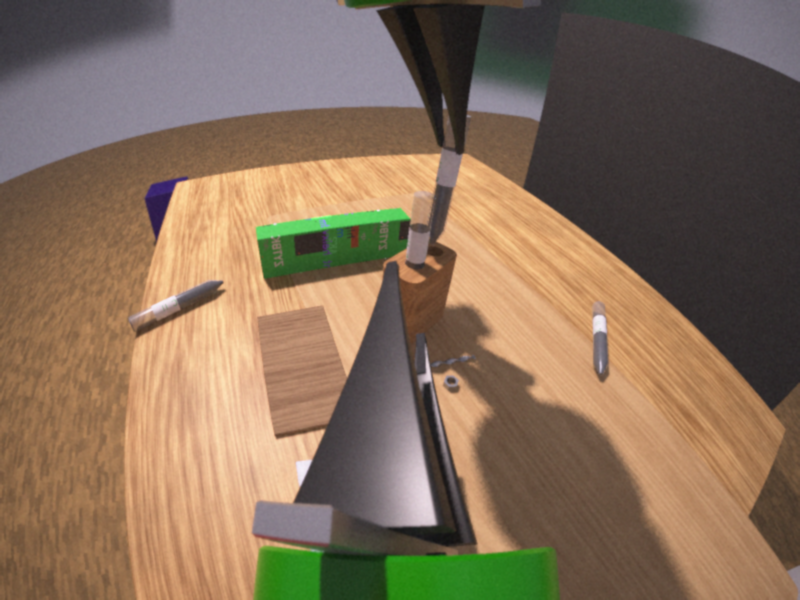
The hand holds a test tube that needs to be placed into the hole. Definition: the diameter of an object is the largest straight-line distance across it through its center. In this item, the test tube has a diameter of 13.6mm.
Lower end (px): (432, 244)
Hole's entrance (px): (434, 251)
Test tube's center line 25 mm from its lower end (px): (438, 213)

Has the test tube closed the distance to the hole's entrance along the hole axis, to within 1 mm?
No
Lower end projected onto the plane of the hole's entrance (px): (430, 253)

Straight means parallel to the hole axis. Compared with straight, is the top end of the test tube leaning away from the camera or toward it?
Away

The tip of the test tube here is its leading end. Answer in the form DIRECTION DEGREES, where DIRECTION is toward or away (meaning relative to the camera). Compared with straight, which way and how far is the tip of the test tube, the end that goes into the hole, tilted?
toward 3

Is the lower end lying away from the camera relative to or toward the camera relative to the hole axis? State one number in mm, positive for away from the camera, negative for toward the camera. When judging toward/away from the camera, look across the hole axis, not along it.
-4

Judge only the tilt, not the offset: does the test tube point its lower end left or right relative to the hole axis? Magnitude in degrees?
3° left

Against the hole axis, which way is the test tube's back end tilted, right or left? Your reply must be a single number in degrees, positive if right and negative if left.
3

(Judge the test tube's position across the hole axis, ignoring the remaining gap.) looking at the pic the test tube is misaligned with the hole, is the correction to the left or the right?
to the right
